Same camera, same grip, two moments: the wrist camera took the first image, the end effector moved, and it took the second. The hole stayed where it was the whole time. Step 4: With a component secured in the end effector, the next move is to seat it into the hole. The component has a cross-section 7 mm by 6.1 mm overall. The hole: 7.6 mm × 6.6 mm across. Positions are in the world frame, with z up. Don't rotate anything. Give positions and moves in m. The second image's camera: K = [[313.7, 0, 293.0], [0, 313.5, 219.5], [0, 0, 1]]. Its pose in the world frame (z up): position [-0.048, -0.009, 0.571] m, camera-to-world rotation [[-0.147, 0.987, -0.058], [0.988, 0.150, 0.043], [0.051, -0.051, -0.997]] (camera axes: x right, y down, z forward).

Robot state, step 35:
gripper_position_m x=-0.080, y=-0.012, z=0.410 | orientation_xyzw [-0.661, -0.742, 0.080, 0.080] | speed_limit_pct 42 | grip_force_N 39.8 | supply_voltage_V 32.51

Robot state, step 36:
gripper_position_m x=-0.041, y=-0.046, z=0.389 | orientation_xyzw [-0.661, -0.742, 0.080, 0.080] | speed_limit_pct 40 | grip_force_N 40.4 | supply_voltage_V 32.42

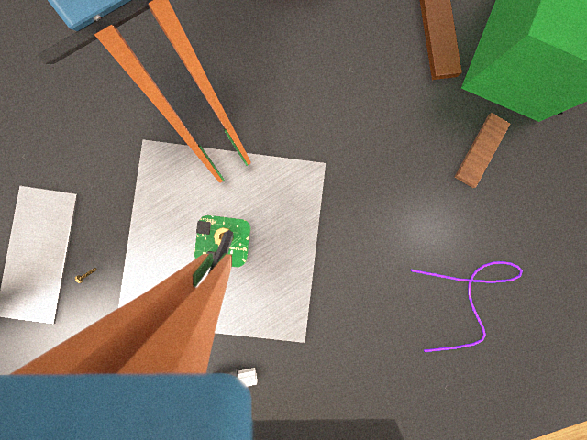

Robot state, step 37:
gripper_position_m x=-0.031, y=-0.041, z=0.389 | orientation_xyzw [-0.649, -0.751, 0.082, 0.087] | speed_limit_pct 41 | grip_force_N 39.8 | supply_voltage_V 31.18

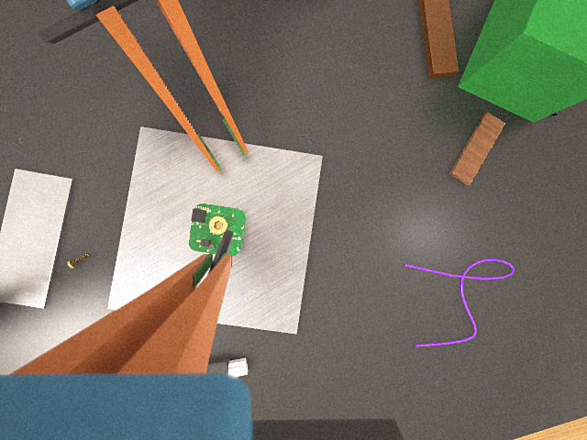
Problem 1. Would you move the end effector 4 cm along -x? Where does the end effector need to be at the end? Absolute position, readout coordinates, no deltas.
x=-0.071, y=-0.041, z=0.389
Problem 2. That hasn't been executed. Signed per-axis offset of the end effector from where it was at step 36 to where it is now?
x=0.010, y=0.005, z=0.000
